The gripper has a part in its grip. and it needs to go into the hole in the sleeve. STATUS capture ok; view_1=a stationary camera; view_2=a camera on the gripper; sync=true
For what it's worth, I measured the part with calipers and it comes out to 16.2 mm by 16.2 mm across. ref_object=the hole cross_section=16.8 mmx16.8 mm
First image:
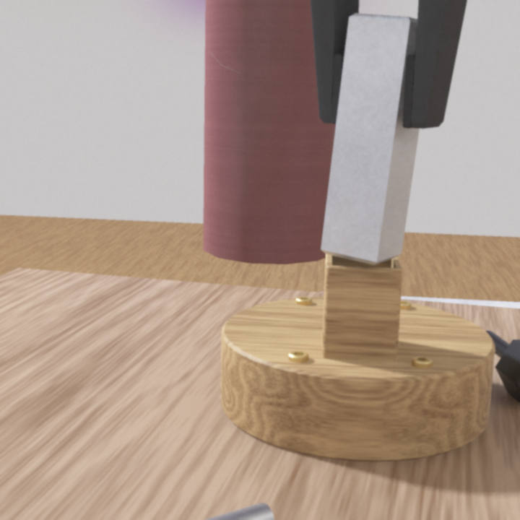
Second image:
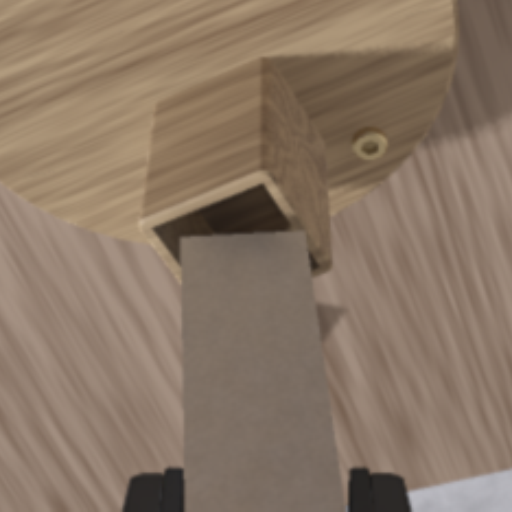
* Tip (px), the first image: [361, 255]
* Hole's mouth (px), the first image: [362, 259]
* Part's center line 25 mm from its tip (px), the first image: [373, 162]
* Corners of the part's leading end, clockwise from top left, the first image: [326, 253], [349, 247], [395, 257], [373, 264]
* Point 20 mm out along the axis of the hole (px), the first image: [366, 186]
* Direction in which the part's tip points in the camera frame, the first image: [-0.10, 0.97, 0.23]
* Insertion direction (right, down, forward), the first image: [-0.02, 0.98, 0.22]
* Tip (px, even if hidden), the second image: [243, 275]
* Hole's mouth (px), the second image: [236, 247]
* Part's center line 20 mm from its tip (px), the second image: [252, 395]
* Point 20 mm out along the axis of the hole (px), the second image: [233, 369]
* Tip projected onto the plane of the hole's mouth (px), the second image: [243, 265]
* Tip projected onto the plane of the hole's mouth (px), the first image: [360, 262]
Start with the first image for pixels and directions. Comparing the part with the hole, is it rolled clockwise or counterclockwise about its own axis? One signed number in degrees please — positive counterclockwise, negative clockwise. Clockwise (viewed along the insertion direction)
-28
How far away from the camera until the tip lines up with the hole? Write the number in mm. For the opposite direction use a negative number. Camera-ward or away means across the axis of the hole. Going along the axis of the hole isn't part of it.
3
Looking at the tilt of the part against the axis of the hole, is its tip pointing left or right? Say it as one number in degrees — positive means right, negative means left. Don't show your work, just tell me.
-5
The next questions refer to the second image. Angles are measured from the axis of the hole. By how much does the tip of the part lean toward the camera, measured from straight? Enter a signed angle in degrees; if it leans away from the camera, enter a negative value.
-2°
